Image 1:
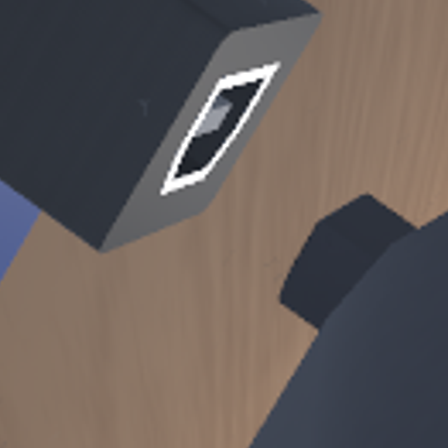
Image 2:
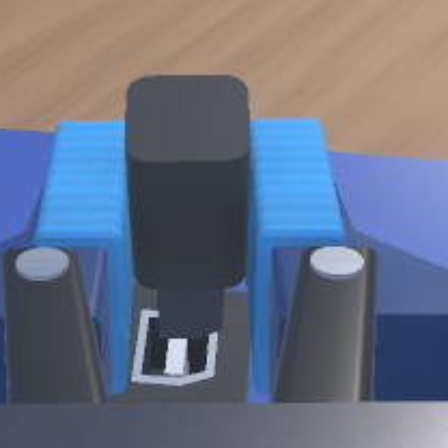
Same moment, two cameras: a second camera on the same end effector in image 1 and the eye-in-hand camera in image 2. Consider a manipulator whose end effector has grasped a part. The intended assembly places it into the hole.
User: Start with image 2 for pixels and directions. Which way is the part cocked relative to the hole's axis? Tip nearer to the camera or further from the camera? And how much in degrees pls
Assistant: 1 degree further
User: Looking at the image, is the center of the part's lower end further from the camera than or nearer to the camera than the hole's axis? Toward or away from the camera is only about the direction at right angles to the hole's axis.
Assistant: Nearer
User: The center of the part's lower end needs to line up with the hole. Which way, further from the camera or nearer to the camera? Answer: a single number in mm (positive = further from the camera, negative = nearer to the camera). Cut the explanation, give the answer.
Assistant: 1.9
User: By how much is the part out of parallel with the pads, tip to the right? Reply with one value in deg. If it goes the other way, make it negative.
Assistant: 0
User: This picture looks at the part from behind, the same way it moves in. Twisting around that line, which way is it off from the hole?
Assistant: Counterclockwise.
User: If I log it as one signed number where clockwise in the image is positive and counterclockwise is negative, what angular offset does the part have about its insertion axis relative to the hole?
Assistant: -6°
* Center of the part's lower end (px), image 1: (317, 246)
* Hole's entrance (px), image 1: (215, 128)
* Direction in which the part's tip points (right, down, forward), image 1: [-0.81, -0.57, 0.14]
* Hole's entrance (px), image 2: (176, 348)
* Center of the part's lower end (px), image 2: (191, 310)
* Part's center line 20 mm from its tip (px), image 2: (189, 203)
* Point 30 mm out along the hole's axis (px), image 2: (173, 192)
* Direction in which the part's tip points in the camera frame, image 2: [0.02, 0.68, 0.73]
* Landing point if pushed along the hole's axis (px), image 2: (191, 361)
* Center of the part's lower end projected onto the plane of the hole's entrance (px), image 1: (191, 156)
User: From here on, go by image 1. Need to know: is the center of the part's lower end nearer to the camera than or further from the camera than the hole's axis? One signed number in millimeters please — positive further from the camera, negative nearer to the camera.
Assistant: -0.9
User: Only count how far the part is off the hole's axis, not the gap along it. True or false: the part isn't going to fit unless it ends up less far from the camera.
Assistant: False
